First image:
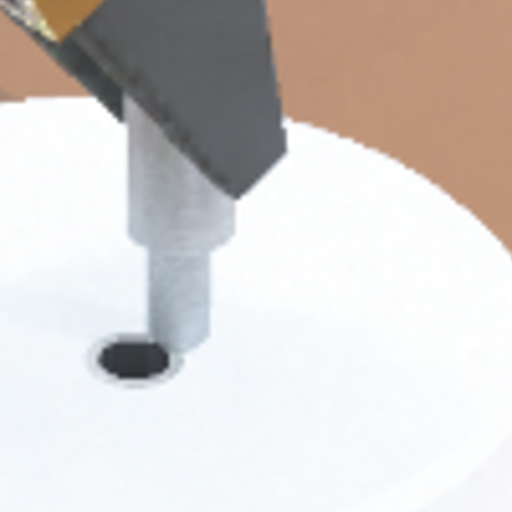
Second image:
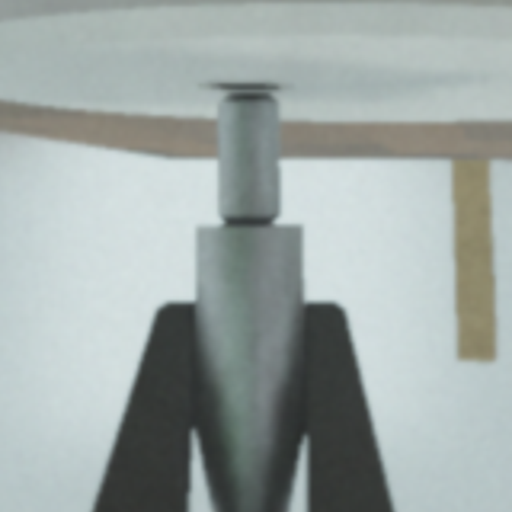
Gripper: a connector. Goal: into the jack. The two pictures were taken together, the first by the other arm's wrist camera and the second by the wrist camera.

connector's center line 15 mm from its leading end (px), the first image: [181, 186]
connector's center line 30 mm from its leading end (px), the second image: [250, 473]
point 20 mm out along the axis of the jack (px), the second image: [239, 342]
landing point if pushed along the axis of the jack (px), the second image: [248, 91]
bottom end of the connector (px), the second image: [248, 94]
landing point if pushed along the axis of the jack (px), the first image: [177, 341]
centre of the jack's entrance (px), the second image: [245, 86]

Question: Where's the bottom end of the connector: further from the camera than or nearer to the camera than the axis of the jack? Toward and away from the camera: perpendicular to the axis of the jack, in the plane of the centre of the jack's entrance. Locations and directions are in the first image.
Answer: further

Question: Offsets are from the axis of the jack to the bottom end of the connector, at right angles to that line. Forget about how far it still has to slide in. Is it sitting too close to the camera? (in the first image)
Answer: No
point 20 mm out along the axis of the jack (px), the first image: [137, 156]
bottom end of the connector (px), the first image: [177, 339]

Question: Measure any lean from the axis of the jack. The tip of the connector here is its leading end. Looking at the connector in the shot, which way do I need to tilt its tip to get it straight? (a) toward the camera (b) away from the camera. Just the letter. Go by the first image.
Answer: b

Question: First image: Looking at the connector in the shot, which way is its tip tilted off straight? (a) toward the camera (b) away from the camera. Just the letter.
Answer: a
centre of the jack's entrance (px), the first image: [133, 360]
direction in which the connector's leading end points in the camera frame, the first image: [0.02, 0.88, 0.48]
